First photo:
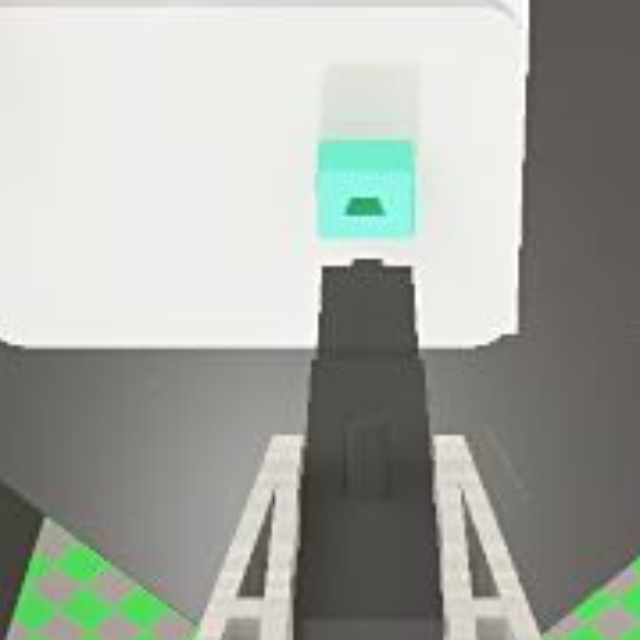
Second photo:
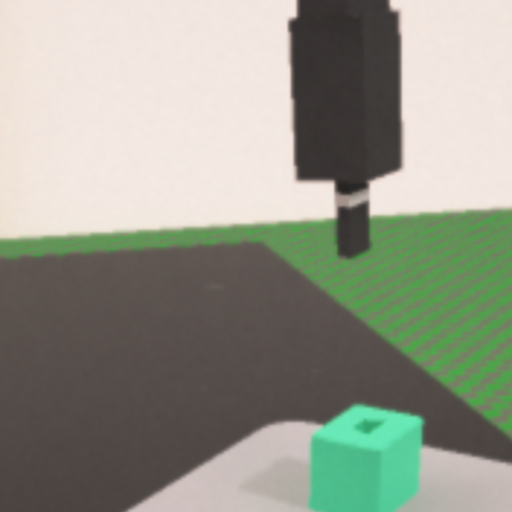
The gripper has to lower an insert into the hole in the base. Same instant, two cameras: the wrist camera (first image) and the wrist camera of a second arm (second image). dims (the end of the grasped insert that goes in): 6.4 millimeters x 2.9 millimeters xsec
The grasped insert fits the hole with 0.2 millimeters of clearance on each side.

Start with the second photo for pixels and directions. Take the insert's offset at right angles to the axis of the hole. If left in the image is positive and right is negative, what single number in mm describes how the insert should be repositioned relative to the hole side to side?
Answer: -3 mm
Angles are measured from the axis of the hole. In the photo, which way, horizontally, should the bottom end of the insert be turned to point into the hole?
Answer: Left
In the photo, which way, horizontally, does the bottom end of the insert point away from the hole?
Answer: Right
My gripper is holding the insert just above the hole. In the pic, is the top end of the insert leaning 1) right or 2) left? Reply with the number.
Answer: 2
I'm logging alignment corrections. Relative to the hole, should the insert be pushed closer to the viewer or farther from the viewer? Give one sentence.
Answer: It should be pushed closer to the viewer.
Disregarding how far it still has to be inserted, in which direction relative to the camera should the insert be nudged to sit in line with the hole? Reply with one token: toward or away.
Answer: toward
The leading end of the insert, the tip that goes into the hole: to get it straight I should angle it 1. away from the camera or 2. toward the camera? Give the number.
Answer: 1
